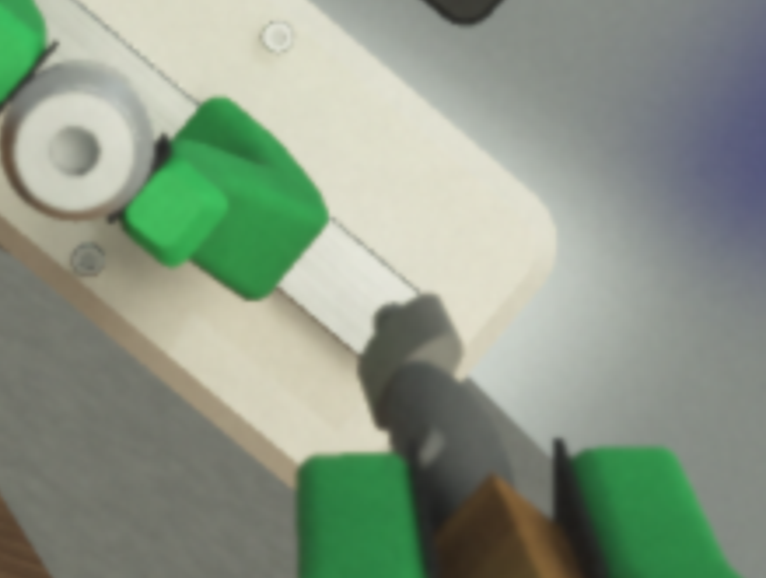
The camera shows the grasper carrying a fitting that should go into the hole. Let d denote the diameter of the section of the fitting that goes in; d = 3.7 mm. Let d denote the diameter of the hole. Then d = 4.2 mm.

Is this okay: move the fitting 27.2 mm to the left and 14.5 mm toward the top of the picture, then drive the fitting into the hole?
No. Swing the fitting's tail end 9° toward the top of the picture, pivoting on its tip. Then make that move, and guide it straight in.
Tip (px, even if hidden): (392, 320)
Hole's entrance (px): (74, 151)
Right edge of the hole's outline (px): (99, 151)
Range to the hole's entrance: 17.7 cm
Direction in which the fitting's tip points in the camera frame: [-0.09, -0.18, 0.98]
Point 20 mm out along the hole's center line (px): (68, 174)
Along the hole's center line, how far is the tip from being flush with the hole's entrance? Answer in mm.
Can't tell exactly from nearly end-on: about 0 to 12 mm. A look from the side would help.
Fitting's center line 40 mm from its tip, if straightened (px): (470, 422)
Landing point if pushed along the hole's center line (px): (389, 316)
